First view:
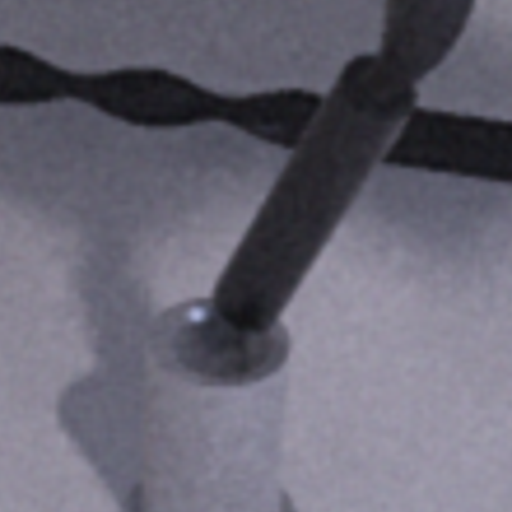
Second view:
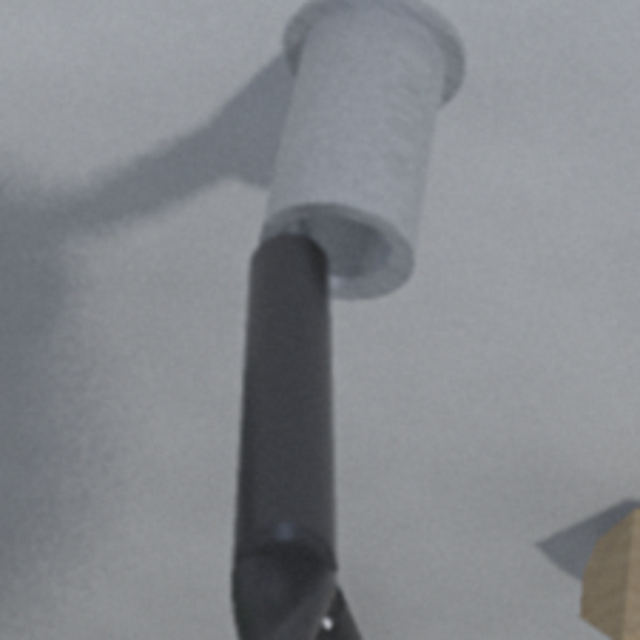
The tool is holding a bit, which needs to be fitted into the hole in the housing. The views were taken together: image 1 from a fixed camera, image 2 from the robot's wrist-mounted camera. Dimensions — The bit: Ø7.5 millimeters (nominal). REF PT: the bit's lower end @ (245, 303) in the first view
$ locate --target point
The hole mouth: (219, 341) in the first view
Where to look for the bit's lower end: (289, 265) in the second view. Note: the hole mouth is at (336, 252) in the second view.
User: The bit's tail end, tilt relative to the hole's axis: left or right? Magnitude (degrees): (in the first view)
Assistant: 16 deg right
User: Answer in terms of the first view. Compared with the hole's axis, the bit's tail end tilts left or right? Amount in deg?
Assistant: 16 deg right
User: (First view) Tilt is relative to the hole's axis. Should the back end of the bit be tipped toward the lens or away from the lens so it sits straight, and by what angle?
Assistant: Away from the lens, 20°
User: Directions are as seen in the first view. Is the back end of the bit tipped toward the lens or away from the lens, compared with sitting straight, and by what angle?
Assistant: Toward the lens, 20°
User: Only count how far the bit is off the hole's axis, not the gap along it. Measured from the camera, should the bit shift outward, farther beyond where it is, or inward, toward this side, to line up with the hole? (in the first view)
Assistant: Inward
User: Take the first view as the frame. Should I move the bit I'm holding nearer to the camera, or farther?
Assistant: I should move it nearer.
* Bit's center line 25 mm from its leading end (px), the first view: (324, 176)
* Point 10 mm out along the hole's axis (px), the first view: (222, 263)
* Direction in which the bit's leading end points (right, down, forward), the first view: [-0.24, 0.55, 0.80]
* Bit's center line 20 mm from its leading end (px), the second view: (287, 394)
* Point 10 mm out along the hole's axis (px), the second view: (318, 345)
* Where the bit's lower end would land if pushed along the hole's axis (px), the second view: (294, 242)
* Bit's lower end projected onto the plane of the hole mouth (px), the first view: (244, 323)
